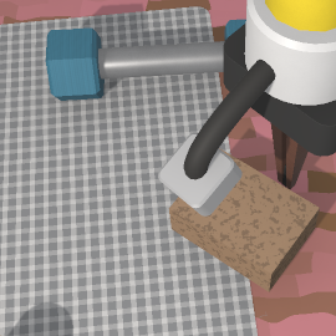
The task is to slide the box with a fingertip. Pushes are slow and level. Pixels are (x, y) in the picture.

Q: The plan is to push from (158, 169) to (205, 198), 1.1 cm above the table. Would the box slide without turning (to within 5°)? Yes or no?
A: Yes
